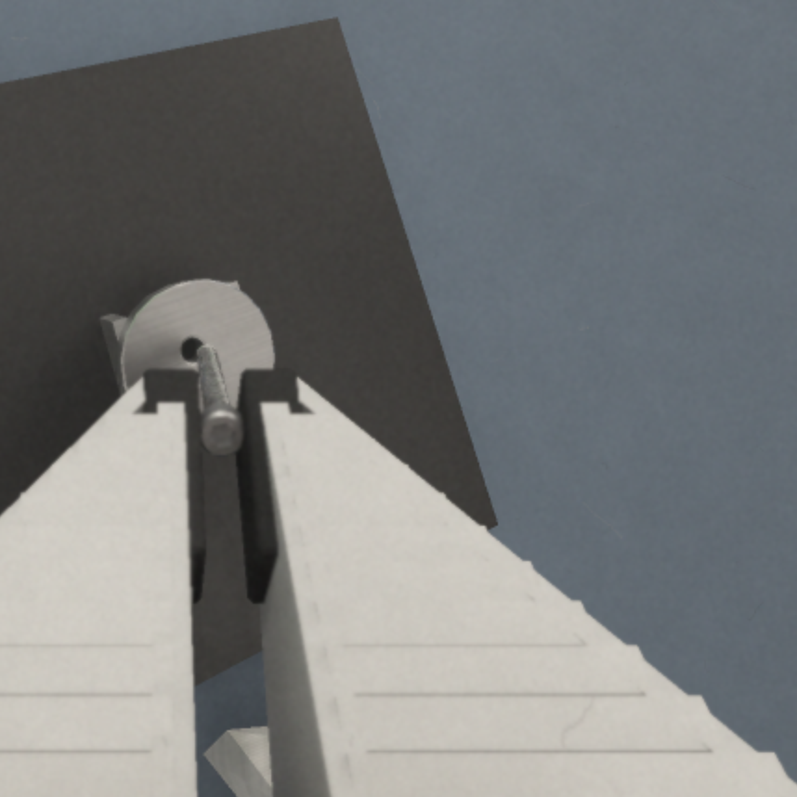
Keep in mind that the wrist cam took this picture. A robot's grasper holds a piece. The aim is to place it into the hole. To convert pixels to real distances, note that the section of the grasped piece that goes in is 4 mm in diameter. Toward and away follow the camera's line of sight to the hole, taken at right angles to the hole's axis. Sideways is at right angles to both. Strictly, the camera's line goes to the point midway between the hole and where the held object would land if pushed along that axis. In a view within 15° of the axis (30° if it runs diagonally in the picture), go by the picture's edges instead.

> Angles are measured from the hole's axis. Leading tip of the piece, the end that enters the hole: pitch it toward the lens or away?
Toward the lens
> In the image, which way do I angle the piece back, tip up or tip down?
Tip down
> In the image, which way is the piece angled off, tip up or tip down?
Tip up
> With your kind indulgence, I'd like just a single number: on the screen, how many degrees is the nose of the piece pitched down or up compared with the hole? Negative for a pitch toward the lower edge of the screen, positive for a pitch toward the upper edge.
+17°
